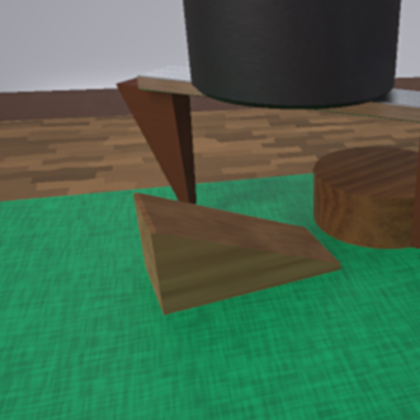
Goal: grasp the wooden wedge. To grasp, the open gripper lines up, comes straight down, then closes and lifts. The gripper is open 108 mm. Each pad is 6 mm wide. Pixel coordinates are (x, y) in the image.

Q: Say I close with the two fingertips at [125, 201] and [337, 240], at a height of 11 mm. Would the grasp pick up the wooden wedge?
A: No.
